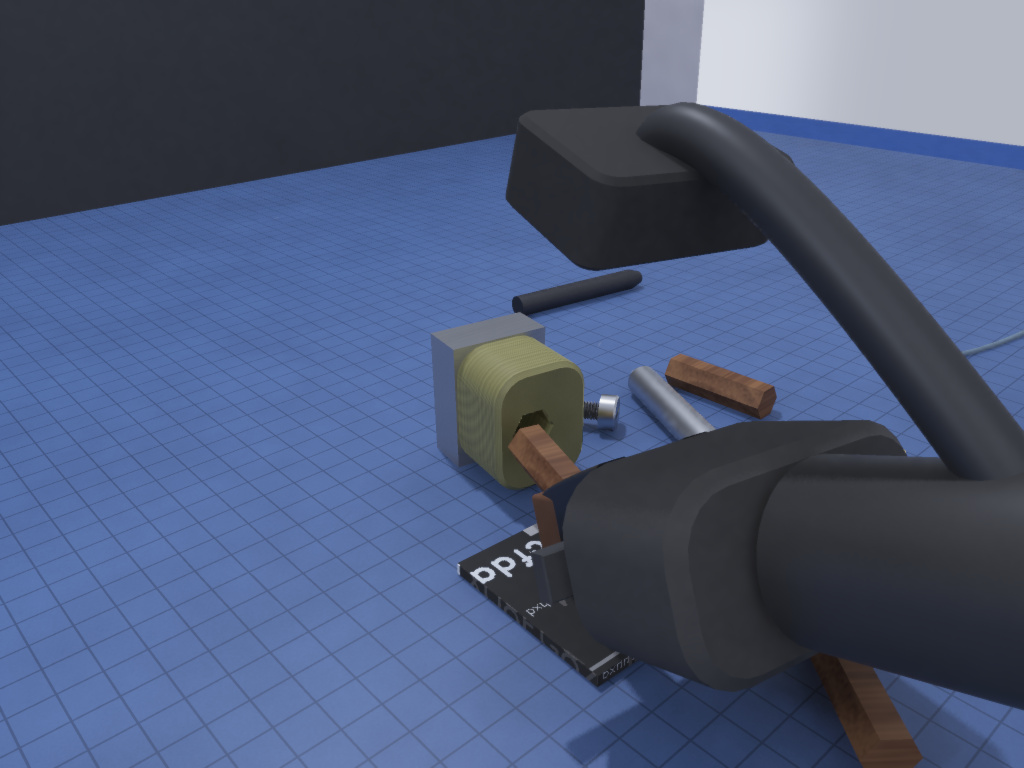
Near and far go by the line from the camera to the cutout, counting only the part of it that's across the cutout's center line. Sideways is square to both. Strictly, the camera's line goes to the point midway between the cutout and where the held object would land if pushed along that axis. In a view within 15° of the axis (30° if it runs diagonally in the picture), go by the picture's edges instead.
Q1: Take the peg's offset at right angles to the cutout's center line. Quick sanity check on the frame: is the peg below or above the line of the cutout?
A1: Below
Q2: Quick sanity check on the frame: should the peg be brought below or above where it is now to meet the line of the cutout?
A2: Above
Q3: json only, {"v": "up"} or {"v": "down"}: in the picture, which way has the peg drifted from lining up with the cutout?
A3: {"v": "down"}
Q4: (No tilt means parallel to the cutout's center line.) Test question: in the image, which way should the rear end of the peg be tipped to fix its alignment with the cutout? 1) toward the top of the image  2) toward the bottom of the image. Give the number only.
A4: 1
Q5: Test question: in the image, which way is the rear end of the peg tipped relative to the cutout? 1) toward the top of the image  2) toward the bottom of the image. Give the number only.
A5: 2
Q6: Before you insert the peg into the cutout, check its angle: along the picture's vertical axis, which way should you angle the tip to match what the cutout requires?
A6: Down
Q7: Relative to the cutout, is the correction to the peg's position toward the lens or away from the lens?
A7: Away from the lens
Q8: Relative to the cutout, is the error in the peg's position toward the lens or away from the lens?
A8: Toward the lens
